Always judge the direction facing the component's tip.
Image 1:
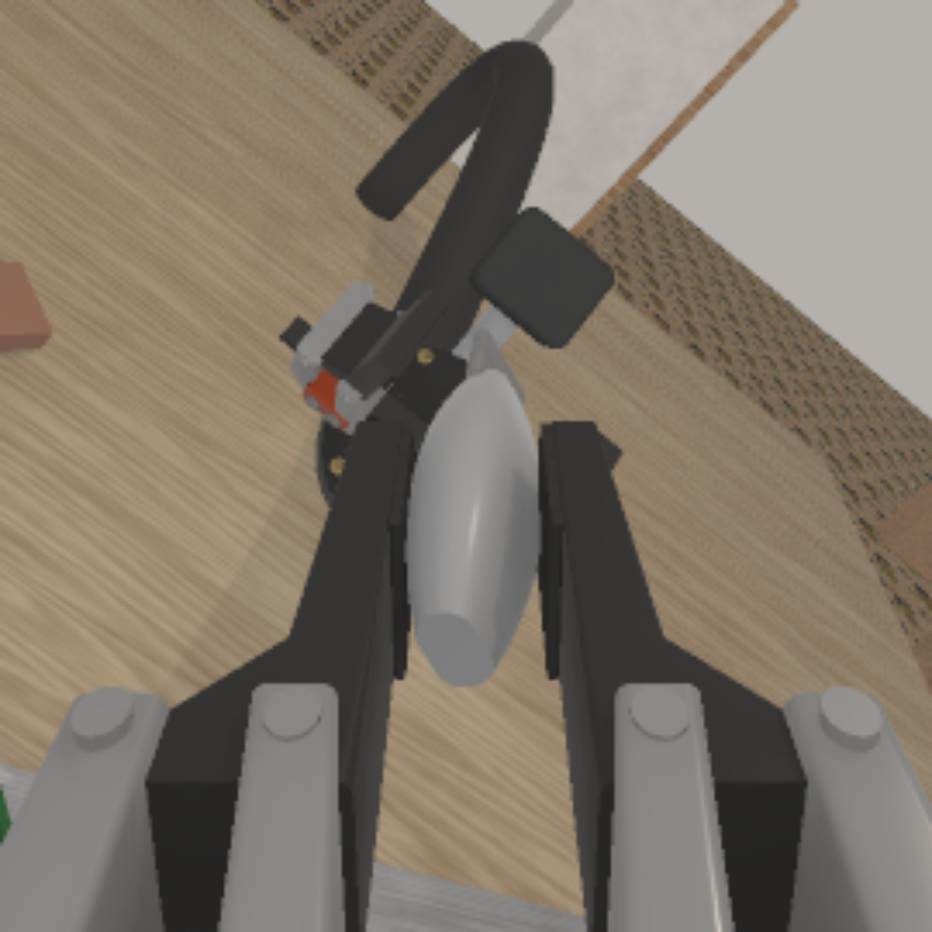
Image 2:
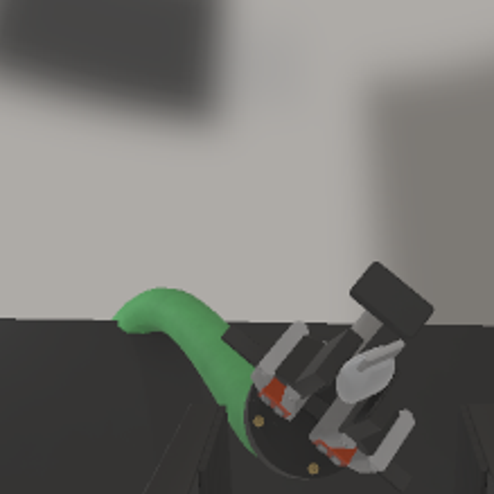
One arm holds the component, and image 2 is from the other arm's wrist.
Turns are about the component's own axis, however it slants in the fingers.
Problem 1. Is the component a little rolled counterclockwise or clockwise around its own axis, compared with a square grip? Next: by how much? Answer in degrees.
clockwise, 28°
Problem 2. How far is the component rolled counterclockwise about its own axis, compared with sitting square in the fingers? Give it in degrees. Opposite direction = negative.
-28
